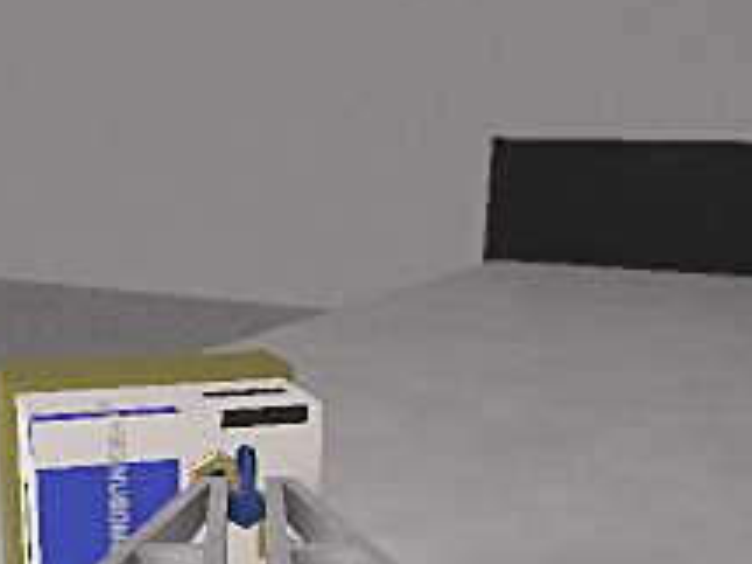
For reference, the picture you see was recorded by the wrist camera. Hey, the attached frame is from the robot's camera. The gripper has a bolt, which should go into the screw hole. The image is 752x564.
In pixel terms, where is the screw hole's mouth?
(217, 482)
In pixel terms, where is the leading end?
(245, 454)
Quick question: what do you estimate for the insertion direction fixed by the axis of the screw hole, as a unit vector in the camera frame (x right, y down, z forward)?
[-0.29, -0.29, 0.91]
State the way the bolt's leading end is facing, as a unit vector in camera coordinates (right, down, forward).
[0.01, -0.30, 0.95]
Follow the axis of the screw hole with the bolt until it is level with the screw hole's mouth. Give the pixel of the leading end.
(225, 436)
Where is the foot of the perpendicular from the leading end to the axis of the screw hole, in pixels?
(237, 502)
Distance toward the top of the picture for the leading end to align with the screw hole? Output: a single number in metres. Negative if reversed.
-0.0073
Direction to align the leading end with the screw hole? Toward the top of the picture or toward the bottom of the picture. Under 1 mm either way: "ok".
Down
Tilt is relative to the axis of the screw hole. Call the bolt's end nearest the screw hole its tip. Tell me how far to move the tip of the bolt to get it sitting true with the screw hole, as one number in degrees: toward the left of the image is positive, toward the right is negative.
17°
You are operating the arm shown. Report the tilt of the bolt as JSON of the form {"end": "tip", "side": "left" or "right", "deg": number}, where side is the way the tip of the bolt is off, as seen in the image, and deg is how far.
{"end": "tip", "side": "right", "deg": 17}
